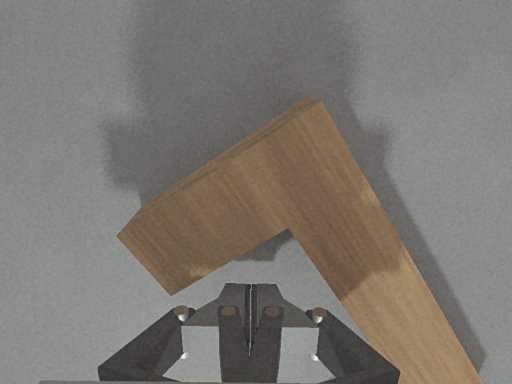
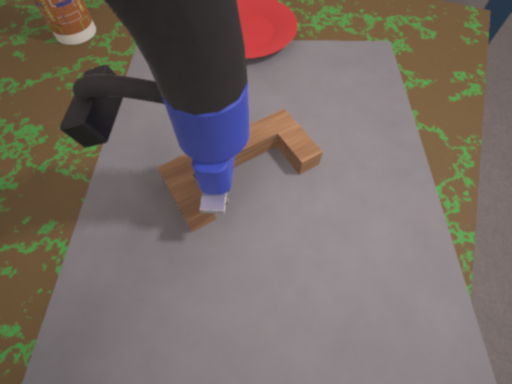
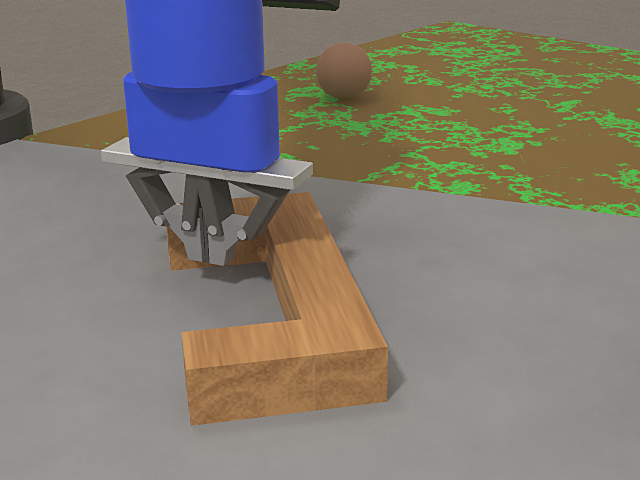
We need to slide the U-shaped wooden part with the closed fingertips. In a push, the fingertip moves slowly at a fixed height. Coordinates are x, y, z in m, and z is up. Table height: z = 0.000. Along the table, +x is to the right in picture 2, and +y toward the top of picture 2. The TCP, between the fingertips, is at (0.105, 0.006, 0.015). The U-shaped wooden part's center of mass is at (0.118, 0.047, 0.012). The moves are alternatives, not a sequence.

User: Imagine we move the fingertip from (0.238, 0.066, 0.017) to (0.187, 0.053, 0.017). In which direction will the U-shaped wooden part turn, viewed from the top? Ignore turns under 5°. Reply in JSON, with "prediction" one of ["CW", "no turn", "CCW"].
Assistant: {"prediction": "no turn"}

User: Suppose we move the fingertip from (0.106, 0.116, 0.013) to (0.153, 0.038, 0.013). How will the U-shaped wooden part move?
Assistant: It slides, and turns clockwise by about 40° (seen from above).

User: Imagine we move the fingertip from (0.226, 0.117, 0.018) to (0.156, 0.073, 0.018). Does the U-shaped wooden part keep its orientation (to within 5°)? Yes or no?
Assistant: Yes

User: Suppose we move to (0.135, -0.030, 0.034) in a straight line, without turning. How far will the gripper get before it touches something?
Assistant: All the way
